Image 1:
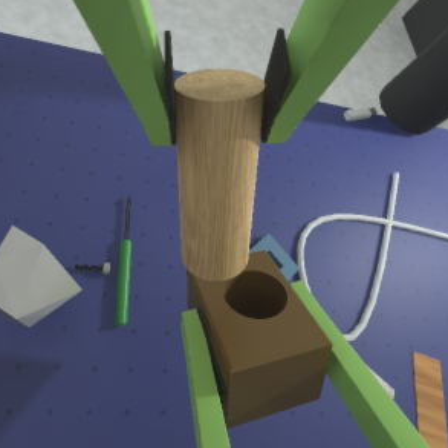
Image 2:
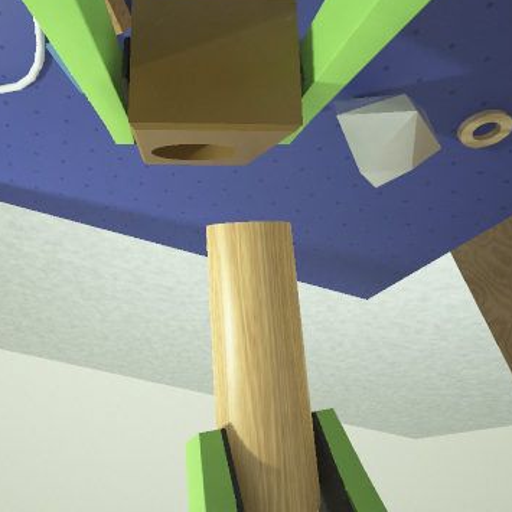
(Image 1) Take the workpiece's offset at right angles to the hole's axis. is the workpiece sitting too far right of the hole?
no
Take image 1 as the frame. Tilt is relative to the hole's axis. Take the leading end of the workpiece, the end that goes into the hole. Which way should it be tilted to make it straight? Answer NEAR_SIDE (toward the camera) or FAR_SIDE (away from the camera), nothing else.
NEAR_SIDE
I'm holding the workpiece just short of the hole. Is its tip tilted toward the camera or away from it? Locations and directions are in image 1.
Away from the camera.
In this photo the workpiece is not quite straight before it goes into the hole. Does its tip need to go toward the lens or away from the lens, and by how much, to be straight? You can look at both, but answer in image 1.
Toward the lens, 5.8°
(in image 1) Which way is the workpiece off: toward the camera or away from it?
Toward the camera, 5 mm.
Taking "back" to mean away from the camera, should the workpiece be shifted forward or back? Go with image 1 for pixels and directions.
back
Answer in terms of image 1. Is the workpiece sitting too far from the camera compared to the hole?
No
